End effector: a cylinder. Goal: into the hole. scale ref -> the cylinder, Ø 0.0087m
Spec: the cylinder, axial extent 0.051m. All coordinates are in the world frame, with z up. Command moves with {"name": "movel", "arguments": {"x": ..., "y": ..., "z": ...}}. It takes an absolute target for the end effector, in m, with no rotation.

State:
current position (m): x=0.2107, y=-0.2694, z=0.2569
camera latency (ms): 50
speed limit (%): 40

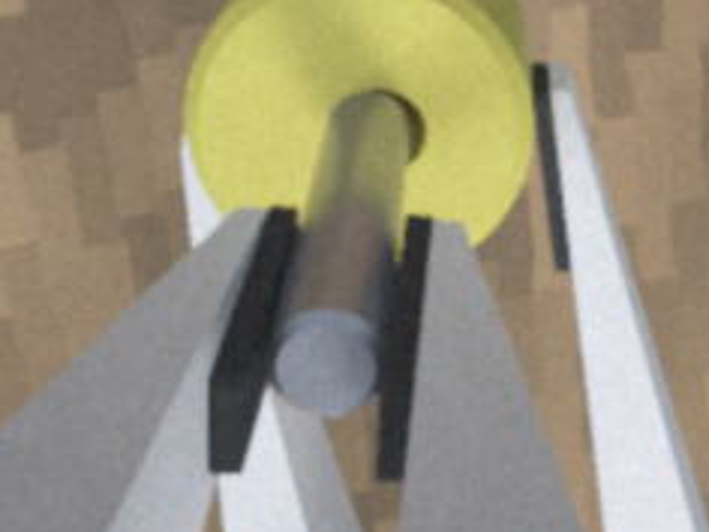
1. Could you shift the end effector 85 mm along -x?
{"name": "movel", "arguments": {"x": 0.1257, "y": -0.2694, "z": 0.2569}}
